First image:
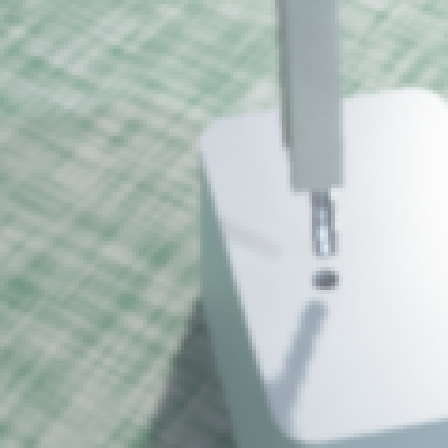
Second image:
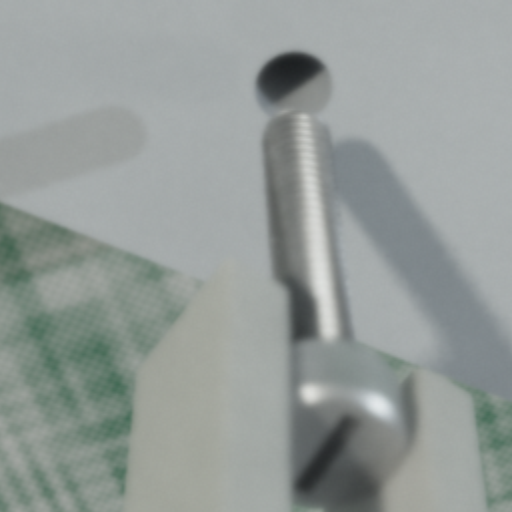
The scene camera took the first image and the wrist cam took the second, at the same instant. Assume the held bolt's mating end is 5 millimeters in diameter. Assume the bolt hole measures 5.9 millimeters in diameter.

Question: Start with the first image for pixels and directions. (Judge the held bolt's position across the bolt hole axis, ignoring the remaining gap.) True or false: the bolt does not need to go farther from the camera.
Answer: True

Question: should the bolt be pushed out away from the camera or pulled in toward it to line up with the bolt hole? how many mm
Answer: pulled in toward the camera, 0.7 mm
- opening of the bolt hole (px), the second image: (293, 87)
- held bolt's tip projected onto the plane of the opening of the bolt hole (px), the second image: (285, 83)
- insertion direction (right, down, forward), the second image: [-0.13, -0.68, 0.72]

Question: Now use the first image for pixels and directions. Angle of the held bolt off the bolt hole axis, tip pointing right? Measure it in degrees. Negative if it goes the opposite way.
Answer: 3.7

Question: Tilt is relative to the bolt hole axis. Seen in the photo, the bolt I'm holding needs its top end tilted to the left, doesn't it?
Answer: No
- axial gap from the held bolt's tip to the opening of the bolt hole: 7.7 mm
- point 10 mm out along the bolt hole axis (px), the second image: (307, 157)
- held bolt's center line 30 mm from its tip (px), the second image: (322, 414)
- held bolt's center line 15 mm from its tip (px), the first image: (322, 197)
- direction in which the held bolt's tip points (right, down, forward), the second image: [-0.08, -0.71, 0.70]
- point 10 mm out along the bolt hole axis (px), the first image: (326, 245)
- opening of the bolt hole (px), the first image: (325, 279)
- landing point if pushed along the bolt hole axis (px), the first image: (324, 277)
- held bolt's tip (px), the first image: (325, 250)
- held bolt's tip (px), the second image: (296, 136)

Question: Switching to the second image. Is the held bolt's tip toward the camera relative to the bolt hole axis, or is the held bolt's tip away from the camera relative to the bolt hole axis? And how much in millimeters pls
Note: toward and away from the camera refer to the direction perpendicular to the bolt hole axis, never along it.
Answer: toward, 0.5 mm

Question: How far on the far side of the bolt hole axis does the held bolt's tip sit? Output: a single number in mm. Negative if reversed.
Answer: -0.5
